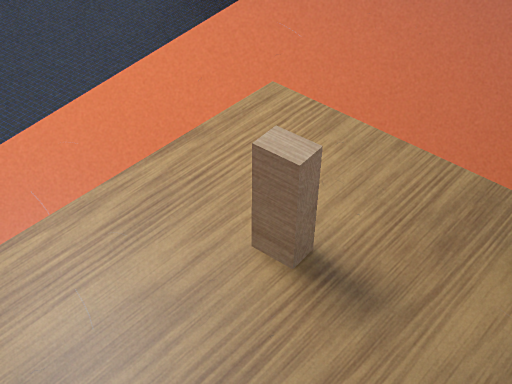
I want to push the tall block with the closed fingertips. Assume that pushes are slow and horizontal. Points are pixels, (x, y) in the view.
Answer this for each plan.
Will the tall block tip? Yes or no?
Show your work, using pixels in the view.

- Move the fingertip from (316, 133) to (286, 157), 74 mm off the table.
Center of mass: (284, 199)
The push is 74 mm up, and the edge of the base is 11 mm past the center of mass.
Tipping takes table friction over about 0.1, and most tables have more.
Answer: Yes
